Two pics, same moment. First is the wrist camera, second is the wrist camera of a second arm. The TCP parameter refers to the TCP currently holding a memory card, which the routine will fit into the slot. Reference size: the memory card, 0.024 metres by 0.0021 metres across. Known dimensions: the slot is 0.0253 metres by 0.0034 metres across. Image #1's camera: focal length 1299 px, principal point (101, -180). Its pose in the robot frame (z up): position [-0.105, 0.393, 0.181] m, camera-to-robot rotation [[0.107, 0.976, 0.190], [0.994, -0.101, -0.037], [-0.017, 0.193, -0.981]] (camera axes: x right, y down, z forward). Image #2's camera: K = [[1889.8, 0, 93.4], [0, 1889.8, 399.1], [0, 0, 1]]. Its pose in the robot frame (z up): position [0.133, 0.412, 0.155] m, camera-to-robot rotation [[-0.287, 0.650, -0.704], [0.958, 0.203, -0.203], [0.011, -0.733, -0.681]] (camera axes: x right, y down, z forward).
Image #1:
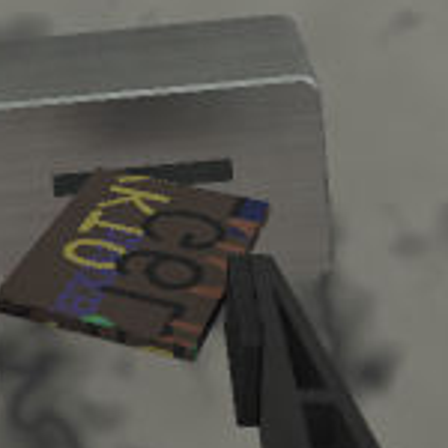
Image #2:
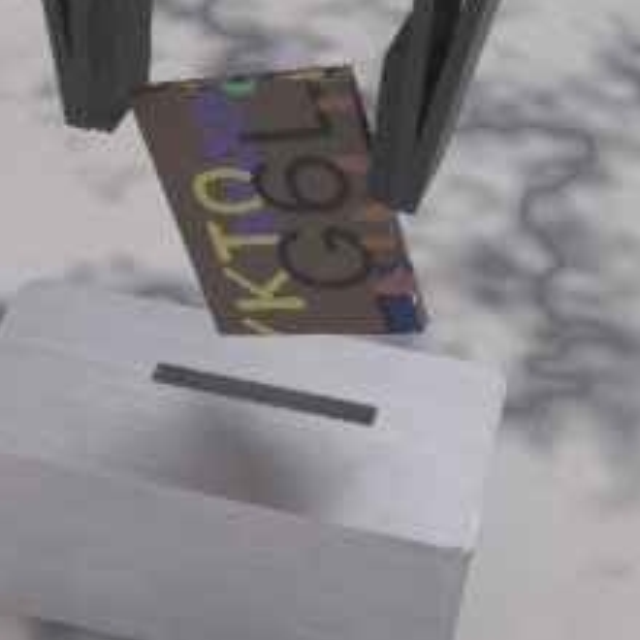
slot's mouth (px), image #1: (142, 177)
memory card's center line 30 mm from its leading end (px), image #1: (96, 318)
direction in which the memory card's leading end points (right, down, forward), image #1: [0.37, -0.22, 0.90]
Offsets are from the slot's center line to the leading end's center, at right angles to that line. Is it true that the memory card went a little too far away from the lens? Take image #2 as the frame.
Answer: Yes
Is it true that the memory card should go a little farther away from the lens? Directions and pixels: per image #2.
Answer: No
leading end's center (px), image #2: (322, 330)
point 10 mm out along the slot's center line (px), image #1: (143, 212)
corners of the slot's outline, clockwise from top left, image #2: (157, 361), (378, 406), (372, 427), (149, 380)
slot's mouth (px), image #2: (263, 393)
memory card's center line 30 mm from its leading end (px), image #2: (241, 96)
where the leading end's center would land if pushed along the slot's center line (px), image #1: (179, 160)
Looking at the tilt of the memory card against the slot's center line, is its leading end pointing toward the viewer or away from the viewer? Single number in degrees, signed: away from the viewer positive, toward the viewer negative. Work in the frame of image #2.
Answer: -3
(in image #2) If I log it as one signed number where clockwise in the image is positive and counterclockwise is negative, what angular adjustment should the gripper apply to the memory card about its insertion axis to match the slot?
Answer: -7°
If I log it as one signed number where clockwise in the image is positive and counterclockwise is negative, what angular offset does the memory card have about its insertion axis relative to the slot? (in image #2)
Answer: 7°
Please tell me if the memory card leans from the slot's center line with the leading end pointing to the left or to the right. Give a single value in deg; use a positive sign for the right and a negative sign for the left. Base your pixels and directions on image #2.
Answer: 21
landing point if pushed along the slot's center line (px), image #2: (314, 391)
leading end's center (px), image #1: (182, 190)
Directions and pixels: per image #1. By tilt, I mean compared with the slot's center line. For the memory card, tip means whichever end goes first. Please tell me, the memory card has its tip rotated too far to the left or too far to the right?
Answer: Too far to the right.
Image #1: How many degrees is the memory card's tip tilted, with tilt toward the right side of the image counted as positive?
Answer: 21°
